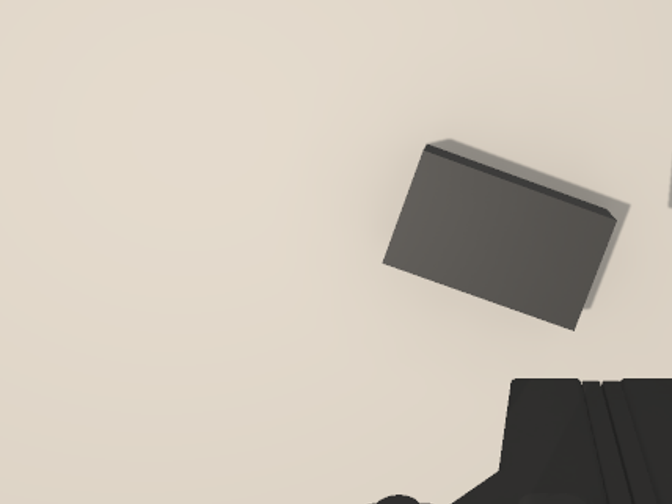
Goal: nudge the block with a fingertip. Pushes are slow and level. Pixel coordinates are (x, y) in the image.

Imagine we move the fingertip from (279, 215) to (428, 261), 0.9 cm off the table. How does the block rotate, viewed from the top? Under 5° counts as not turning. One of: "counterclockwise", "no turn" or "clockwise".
counterclockwise
